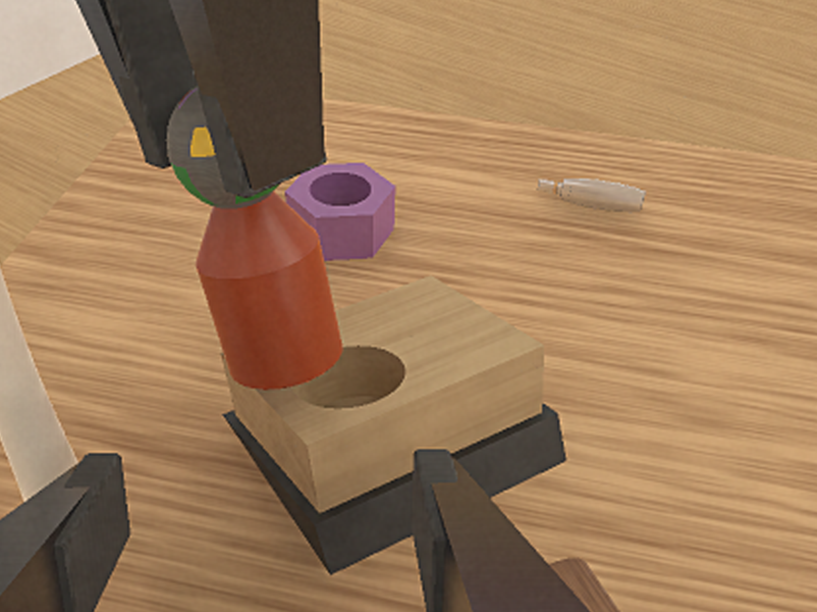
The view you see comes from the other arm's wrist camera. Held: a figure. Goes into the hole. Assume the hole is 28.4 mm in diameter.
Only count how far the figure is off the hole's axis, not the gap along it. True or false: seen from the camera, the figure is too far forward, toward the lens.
True

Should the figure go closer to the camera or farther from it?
Farther

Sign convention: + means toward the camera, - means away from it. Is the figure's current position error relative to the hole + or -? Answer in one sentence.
The error is +.

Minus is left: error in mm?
-14.1 mm

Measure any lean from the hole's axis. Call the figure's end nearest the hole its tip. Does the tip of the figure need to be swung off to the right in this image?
No.

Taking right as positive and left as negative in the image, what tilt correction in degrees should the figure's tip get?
-4°

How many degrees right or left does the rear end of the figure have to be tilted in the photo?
4° right.
